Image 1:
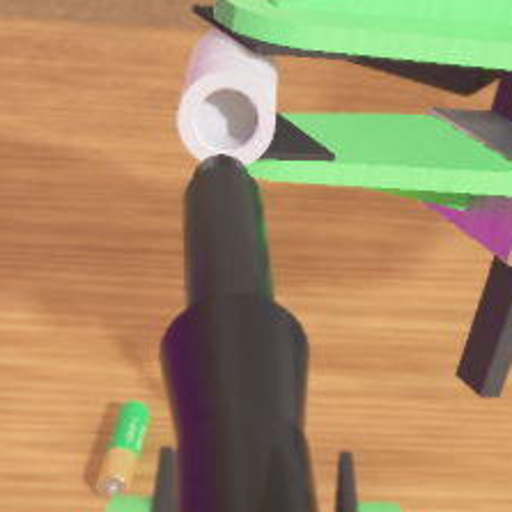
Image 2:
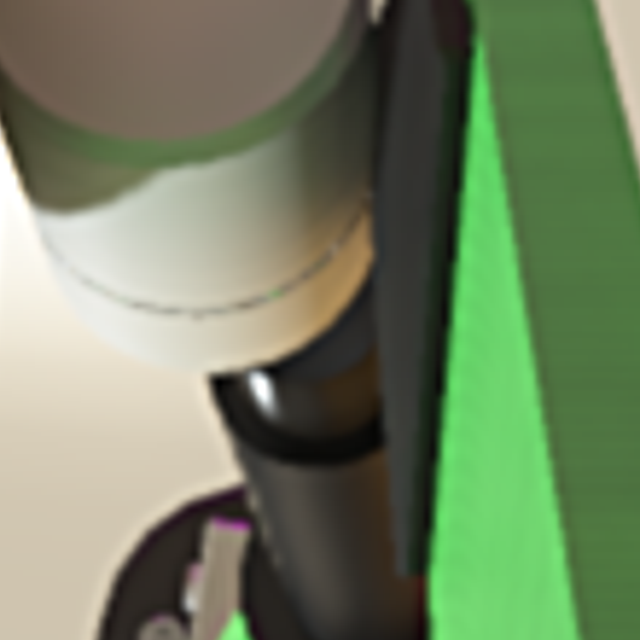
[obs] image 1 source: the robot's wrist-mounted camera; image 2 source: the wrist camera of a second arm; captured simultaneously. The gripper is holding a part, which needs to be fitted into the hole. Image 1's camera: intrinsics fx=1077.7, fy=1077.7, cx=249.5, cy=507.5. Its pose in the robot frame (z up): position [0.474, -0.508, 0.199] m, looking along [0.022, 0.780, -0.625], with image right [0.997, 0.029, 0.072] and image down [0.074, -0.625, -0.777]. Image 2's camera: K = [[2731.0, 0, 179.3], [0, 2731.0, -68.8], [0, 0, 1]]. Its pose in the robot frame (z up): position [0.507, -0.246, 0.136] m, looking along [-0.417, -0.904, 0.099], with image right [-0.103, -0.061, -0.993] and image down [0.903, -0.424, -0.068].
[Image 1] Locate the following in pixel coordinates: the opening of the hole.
(226, 121)
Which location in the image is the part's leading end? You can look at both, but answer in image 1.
(220, 179)
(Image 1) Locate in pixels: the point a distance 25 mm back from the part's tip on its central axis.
(228, 280)
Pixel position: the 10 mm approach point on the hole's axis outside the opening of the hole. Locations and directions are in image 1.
(222, 147)
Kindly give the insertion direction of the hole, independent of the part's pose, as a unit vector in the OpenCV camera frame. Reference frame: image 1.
[0.03, -0.63, 0.77]
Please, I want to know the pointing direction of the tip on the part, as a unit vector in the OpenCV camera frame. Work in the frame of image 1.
[-0.06, -0.70, 0.71]
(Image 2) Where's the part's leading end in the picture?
(303, 304)
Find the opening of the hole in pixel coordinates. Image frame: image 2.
(208, 204)
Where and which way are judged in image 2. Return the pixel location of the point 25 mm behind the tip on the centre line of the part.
(356, 491)
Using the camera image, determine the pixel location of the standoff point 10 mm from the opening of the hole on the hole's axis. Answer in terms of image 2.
(222, 280)
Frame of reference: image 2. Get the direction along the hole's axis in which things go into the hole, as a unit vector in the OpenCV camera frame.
[-0.07, -0.42, -0.90]
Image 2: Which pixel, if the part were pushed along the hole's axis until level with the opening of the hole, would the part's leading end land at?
(293, 211)
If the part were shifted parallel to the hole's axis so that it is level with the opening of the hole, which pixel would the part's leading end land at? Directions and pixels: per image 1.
(225, 145)
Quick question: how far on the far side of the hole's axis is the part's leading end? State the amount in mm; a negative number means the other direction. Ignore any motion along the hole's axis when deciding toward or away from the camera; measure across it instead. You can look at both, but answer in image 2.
-0.8
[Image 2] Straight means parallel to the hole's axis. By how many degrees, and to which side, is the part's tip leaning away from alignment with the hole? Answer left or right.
4 degrees, left
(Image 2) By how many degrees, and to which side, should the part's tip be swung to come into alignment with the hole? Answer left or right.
4 degrees, right
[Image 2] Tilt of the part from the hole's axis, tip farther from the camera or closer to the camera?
farther
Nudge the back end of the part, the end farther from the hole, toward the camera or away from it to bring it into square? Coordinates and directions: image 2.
Away from it
